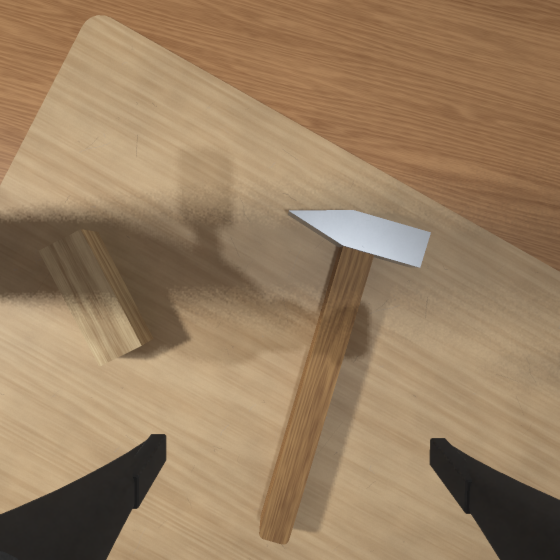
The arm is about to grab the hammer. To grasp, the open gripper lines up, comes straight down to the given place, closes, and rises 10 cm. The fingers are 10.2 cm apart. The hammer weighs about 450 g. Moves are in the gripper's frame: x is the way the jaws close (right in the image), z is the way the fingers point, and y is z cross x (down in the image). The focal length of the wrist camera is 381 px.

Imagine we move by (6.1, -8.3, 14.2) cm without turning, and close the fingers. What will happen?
It's held firmly, and lifts cleanly.
